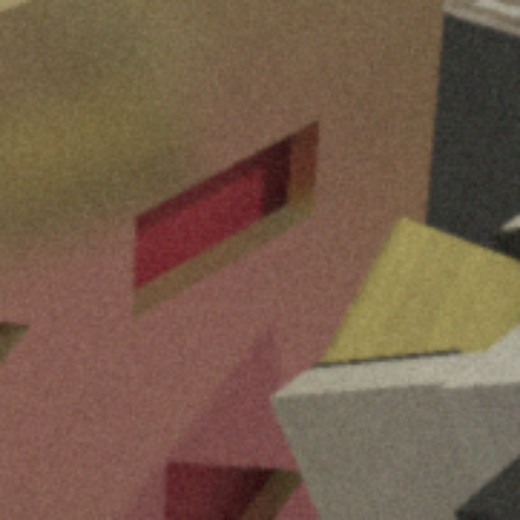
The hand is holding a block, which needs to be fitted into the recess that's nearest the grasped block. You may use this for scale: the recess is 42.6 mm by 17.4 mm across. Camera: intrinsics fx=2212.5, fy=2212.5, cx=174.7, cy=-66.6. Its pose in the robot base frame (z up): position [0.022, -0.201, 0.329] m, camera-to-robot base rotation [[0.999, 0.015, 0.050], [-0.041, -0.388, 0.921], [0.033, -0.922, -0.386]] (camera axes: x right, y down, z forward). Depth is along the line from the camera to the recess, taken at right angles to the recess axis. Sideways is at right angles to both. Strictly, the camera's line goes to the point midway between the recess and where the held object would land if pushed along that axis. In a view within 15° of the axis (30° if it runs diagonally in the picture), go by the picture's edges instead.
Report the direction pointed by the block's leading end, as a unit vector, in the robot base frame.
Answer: [-0.91, 0.38, 0.18]
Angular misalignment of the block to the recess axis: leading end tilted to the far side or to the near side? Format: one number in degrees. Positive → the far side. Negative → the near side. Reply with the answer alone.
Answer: -23
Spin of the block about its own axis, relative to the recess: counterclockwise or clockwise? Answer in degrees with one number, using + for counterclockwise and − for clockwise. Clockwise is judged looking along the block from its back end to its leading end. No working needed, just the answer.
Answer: 3
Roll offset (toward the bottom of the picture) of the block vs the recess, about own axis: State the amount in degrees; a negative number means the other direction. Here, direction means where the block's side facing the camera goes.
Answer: 3
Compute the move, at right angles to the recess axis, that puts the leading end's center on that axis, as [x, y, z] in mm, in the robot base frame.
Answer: [2.4, 2.4, 5.7]
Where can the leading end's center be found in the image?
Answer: [349, 322]
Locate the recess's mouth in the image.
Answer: [229, 216]
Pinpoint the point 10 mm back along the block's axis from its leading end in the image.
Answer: [414, 348]
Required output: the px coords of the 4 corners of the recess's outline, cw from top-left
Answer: [135, 216], [319, 118], [313, 215], [132, 320]
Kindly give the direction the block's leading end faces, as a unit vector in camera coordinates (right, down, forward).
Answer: [-0.91, -0.33, 0.24]
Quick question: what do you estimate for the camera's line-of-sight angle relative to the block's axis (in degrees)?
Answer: 84°
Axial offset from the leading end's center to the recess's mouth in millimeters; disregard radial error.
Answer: 25.8 mm
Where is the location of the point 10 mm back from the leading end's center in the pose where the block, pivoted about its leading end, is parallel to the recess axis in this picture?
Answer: [405, 350]
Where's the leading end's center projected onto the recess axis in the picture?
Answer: [365, 280]
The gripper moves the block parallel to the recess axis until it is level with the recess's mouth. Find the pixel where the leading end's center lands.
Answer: [213, 256]
